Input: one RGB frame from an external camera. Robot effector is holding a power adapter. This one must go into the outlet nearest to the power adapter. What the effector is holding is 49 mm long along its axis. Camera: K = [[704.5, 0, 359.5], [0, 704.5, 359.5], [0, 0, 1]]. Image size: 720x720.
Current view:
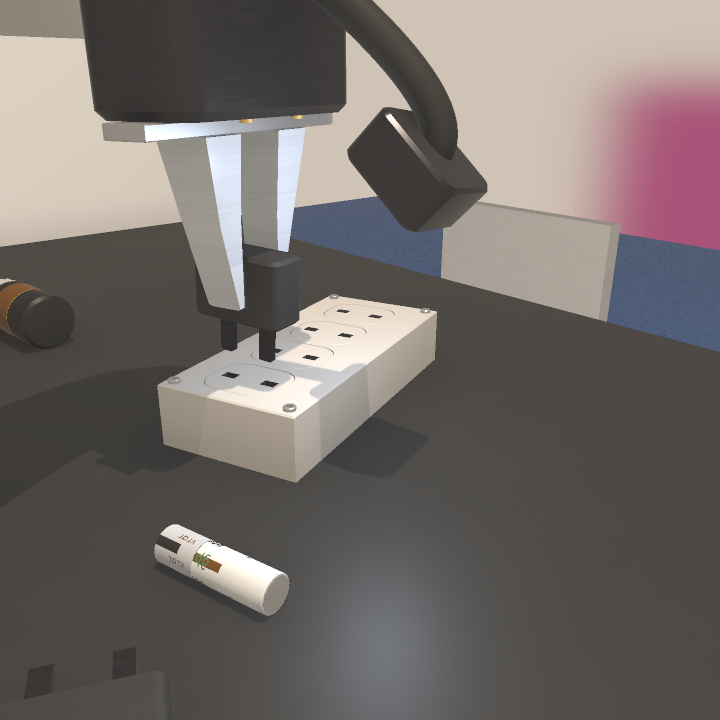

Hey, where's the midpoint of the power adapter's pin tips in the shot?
(248, 354)
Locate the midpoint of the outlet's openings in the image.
(249, 379)
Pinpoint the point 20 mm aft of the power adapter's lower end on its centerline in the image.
(247, 314)
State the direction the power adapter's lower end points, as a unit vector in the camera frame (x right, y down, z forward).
[-0.05, 0.92, 0.39]
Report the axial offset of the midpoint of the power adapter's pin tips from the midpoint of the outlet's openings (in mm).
13
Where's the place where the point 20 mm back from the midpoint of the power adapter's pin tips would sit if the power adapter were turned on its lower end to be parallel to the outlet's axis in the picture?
(245, 313)
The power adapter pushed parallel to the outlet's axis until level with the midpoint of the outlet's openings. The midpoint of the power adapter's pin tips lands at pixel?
(249, 379)
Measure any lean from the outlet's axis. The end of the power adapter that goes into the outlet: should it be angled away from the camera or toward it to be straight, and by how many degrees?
Toward the camera, 2°
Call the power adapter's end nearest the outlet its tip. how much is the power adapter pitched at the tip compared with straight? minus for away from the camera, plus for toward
-2°
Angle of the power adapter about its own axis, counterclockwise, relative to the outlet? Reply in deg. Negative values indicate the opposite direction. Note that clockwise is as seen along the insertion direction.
-2
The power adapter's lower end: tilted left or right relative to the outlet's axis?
Left
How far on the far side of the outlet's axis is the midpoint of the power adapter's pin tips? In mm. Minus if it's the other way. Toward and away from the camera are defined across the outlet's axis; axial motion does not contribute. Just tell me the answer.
0
